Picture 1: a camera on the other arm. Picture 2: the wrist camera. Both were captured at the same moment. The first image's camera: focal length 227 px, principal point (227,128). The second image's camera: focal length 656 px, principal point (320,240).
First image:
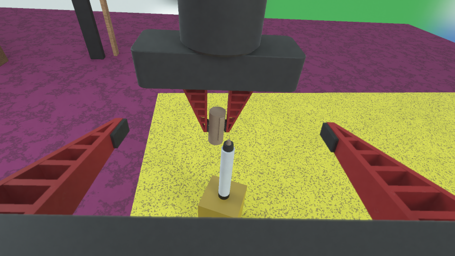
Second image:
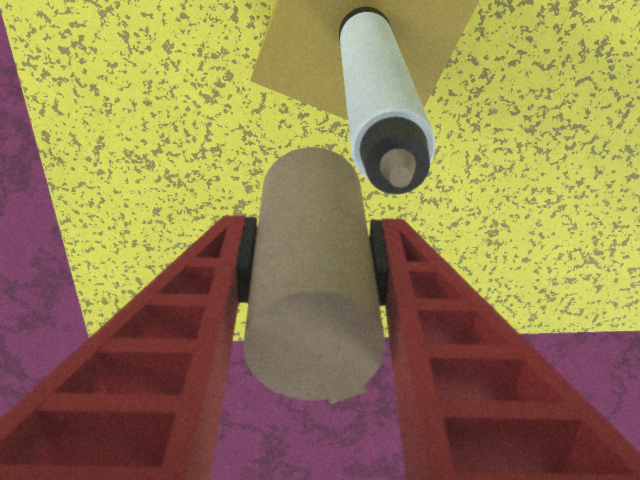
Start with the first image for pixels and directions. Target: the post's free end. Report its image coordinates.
(228,140)
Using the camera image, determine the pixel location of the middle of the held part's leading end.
(215,140)
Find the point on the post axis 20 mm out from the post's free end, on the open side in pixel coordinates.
(229,128)
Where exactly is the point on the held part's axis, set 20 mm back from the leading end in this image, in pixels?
(216,128)
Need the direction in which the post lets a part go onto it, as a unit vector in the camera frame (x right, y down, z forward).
[-0.06, 0.77, 0.63]
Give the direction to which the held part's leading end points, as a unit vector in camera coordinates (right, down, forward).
[-0.09, 0.76, 0.65]
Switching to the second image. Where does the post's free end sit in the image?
(400,177)
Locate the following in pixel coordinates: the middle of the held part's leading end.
(311,192)
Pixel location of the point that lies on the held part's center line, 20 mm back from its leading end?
(312,246)
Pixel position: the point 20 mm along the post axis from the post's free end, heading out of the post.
(412,226)
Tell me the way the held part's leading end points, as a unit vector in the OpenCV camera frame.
[-0.02, -0.52, 0.85]
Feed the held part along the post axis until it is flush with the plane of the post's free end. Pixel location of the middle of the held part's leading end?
(311,186)
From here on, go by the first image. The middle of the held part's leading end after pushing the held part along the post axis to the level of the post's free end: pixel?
(215,141)
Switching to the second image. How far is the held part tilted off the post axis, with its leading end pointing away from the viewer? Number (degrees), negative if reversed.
-1
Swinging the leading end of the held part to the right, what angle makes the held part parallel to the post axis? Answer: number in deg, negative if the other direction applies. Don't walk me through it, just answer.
1
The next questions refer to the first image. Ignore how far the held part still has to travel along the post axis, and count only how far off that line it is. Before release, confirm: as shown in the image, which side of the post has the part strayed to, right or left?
Left
